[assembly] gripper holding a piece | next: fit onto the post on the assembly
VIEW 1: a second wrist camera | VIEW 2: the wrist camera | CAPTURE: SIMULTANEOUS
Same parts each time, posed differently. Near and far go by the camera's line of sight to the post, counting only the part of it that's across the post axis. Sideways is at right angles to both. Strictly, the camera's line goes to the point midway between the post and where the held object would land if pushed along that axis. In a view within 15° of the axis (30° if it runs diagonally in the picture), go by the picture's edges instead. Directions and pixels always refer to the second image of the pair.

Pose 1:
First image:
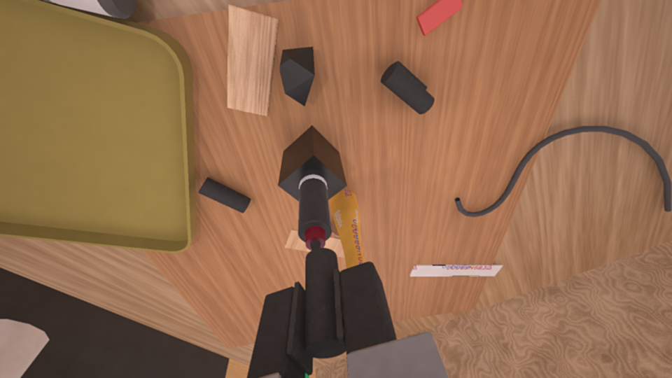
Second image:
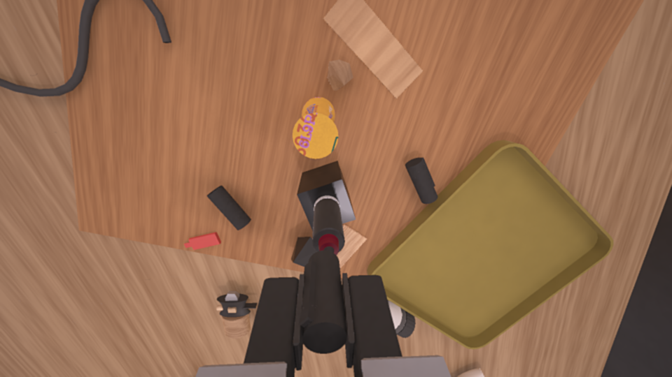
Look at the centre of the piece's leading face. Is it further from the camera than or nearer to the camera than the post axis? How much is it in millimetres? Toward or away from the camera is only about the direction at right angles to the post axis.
0.0 mm
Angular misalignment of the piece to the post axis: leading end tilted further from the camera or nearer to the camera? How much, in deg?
0°
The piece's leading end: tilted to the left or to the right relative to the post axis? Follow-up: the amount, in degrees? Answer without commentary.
0°
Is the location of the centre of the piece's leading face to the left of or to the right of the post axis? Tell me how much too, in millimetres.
Left, 2.6 mm
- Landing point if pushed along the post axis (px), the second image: [323, 257]
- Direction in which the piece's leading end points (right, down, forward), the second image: [-0.05, -0.37, 0.93]

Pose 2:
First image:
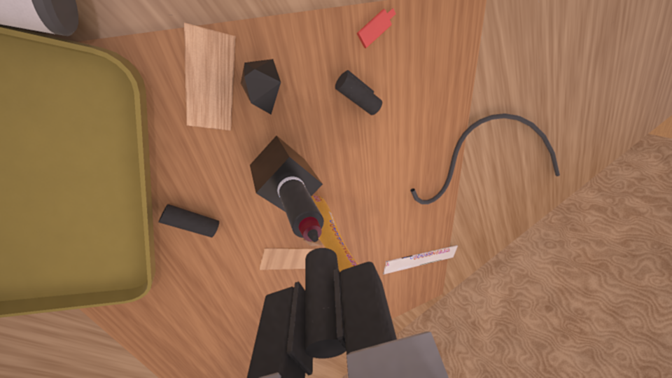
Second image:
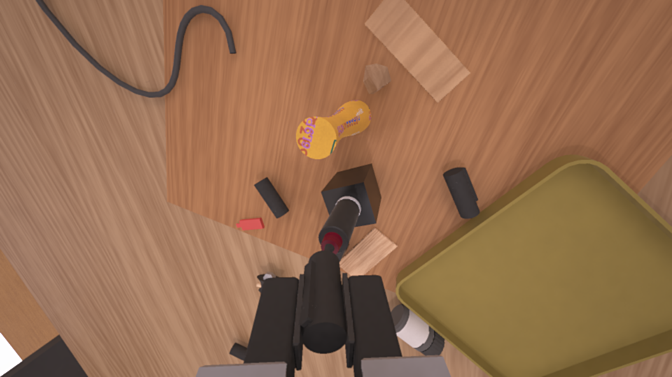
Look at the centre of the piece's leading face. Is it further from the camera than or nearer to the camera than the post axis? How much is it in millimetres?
Nearer, 2.5 mm
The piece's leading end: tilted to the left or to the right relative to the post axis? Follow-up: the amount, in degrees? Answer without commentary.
Left, 16°
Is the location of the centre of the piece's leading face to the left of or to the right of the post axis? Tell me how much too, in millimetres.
Right, 0.6 mm
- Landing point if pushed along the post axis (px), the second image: [329, 250]
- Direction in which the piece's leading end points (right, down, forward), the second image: [-0.05, -0.37, 0.93]

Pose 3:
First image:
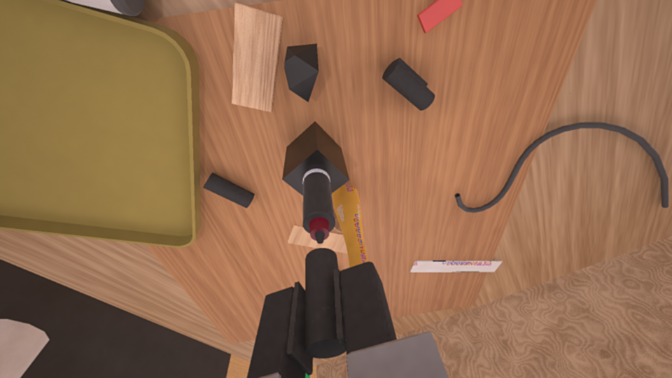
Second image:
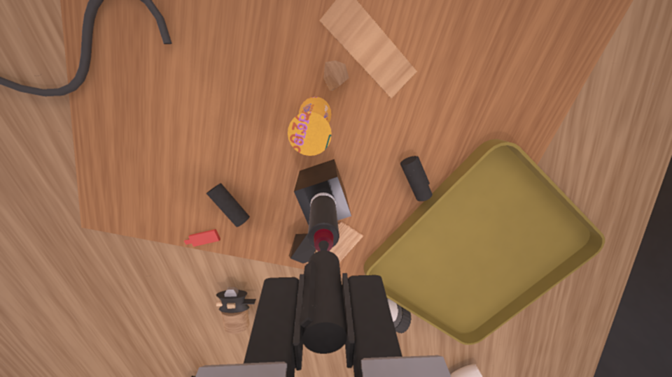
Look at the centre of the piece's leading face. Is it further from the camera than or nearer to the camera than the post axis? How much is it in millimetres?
0.0 mm
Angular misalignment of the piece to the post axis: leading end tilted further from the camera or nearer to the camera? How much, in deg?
0°
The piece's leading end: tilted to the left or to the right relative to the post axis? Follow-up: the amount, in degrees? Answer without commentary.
0°
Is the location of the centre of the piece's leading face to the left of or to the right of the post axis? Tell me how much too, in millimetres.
0.0 mm
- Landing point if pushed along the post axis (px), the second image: [323, 250]
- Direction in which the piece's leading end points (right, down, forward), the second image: [-0.05, -0.37, 0.93]

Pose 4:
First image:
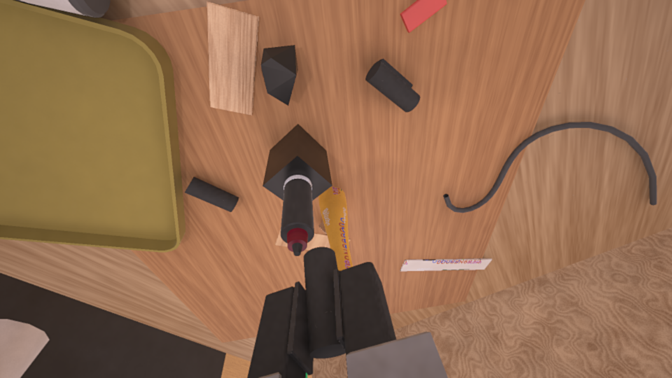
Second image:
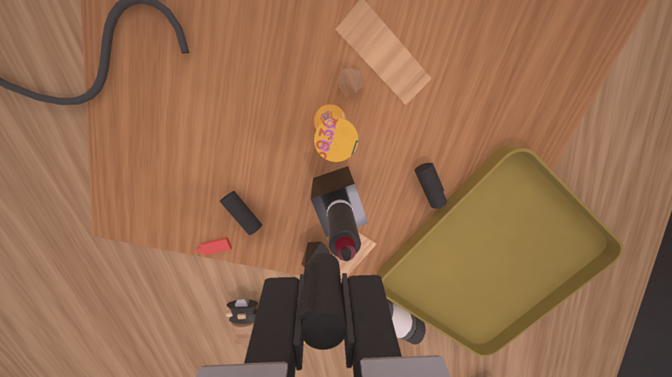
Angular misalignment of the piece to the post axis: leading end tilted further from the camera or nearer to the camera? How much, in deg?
Further, 5°
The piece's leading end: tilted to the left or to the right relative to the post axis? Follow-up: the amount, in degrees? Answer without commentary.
0°
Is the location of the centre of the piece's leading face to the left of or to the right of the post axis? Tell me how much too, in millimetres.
Left, 11.4 mm
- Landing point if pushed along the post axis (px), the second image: [324, 259]
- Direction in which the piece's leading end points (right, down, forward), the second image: [-0.04, -0.25, 0.97]

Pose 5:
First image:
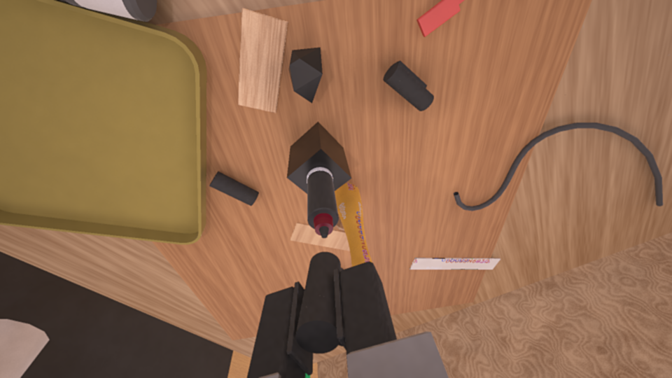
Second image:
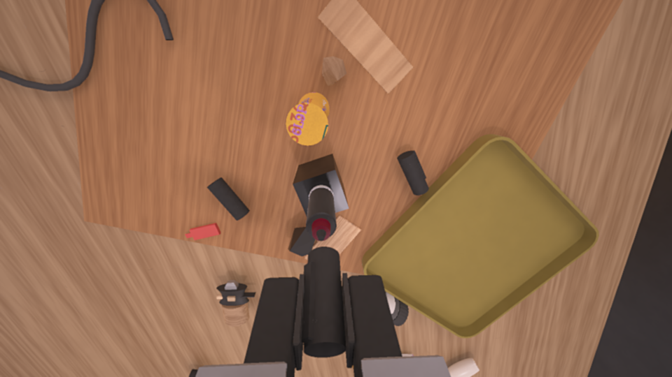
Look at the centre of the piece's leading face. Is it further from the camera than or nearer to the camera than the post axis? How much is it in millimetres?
Nearer, 1.2 mm
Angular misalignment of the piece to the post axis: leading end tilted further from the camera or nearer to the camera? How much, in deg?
Nearer, 18°
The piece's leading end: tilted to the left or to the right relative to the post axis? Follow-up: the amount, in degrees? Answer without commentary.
0°
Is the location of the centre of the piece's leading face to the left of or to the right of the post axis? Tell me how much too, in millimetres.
Right, 1.2 mm
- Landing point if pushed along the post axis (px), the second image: [323, 236]
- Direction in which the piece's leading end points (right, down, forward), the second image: [-0.05, -0.63, 0.77]

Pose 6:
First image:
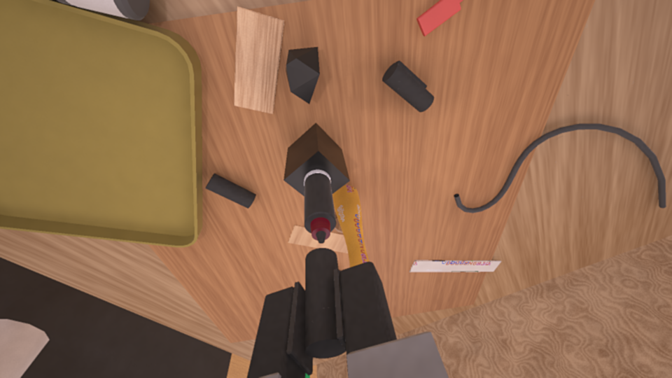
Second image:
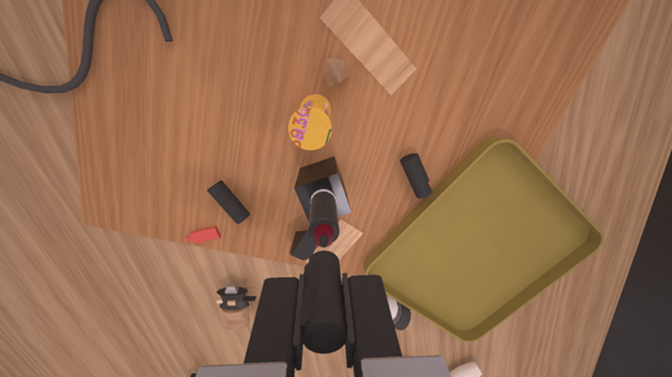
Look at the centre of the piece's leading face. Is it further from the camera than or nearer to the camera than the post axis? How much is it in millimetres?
Further, 2.0 mm
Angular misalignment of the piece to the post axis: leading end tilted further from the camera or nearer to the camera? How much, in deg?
0°
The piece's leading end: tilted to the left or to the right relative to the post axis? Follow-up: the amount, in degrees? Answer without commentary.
0°
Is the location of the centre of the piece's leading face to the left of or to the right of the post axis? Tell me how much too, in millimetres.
Left, 0.1 mm
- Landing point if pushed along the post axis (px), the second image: [323, 248]
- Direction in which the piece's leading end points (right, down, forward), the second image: [-0.05, -0.37, 0.93]
